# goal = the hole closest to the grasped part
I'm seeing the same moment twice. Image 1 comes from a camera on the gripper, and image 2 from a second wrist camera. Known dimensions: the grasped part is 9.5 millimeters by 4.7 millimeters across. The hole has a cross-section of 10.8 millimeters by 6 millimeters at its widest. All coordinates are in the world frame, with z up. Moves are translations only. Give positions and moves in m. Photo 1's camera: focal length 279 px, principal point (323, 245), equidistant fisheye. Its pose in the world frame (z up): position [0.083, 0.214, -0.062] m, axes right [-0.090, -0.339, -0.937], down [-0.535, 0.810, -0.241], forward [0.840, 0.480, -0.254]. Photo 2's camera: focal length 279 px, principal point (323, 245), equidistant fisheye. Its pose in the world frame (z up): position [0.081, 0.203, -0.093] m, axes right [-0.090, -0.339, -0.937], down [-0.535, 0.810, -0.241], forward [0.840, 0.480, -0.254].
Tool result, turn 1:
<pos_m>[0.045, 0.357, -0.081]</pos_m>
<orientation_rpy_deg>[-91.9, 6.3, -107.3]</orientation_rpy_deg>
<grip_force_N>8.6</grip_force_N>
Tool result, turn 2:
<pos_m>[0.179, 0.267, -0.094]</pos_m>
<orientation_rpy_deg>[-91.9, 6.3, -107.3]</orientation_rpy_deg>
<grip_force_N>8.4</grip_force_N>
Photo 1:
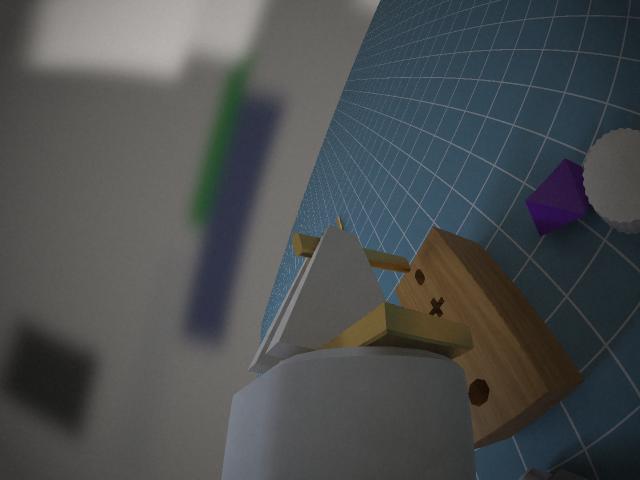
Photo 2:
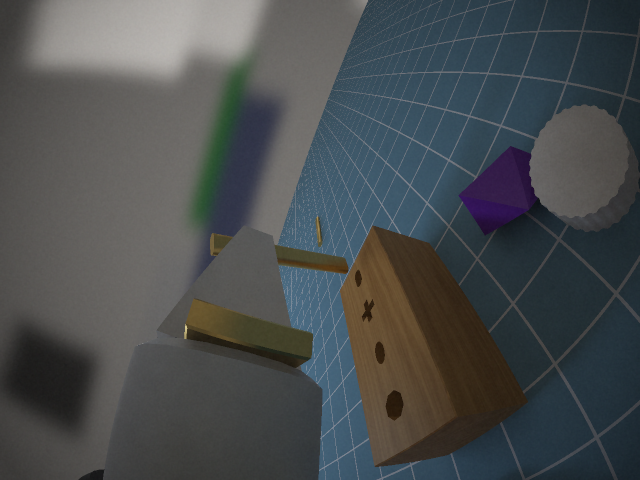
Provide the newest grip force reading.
8.4 N
